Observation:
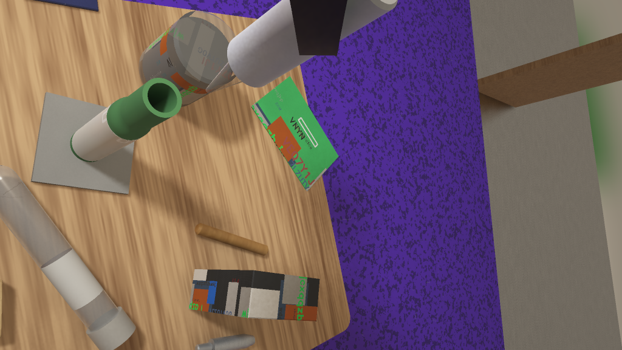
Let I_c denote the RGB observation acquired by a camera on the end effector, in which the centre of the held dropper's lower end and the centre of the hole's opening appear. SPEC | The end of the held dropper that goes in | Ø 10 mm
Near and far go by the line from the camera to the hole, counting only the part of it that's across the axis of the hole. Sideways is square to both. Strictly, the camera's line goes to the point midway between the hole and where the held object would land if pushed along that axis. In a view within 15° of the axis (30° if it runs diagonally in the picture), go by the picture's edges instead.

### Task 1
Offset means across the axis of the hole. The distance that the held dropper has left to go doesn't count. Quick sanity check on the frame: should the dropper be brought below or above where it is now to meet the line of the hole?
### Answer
Above
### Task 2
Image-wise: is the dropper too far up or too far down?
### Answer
Too far down
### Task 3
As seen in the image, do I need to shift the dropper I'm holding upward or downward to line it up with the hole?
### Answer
upward
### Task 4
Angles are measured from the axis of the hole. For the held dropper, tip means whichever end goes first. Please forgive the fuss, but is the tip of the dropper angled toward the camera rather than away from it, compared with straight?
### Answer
Yes
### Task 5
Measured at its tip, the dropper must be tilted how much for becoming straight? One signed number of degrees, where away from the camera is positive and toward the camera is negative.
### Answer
+3°
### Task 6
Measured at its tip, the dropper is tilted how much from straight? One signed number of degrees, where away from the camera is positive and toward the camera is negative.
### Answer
-3°
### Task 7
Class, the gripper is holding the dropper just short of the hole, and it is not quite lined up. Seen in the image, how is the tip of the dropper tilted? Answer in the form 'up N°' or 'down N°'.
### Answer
down 3°
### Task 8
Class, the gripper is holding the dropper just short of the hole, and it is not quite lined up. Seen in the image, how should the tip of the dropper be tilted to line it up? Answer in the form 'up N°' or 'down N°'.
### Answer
up 3°
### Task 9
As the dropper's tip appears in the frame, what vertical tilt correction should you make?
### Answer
Tip tilted up
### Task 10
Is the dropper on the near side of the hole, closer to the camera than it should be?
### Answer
Yes
